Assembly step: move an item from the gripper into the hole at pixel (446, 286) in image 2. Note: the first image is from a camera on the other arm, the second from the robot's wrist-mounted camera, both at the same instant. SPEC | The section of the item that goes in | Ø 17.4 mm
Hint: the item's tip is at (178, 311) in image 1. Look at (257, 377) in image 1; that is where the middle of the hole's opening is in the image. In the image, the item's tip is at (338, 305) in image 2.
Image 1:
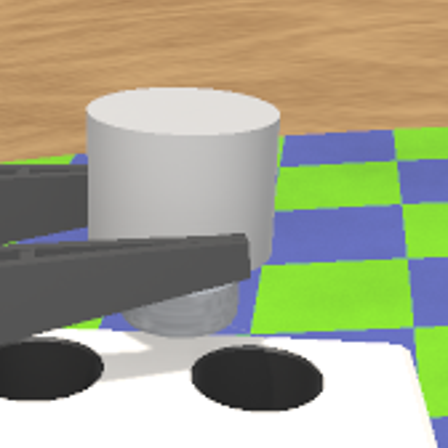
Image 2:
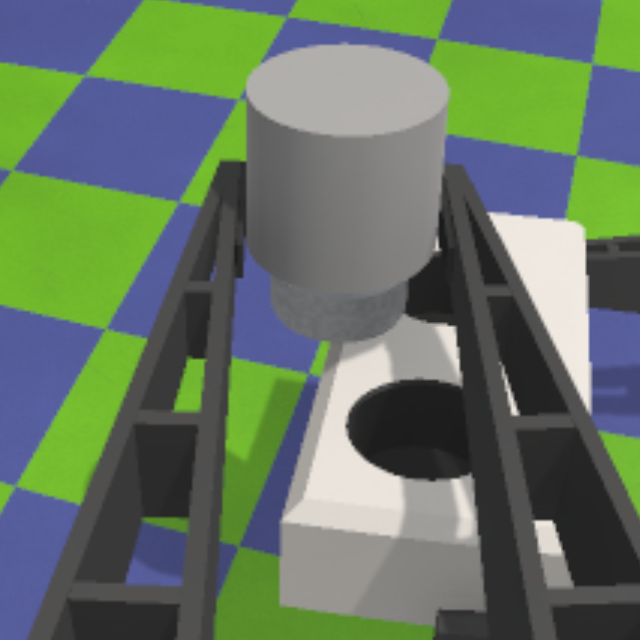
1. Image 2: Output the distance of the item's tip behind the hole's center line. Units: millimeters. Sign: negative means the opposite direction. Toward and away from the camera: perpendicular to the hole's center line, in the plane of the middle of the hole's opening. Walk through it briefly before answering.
Image 2: tip at (338, 305), hole at (446, 286)
Image 1: tip at (178, 311), hole at (257, 377)
Let g be the gap along the axis, d the offset away from image 2's camera, and s the offset to the right in image 2
s ≈ -14.1 mm
In image 2 it looks -3.8 mm out along the axis: 0.84 g + 0.55 d + 0.03 s = -3.8
In image 1 it looks -12.3 mm across the axis (right is positive): 0.99 d + 0.13 s = -12.3
Solving: g = 2.9 mm, d = -10.6 mm
Answer: -10.6
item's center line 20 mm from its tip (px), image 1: (181, 184)
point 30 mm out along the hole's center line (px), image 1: (271, 171)
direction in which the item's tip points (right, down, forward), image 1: [0.00, 0.83, 0.56]
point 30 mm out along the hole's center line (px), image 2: (464, 86)
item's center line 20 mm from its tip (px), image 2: (344, 168)
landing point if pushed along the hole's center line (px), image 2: (337, 322)
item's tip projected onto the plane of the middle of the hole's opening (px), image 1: (177, 328)
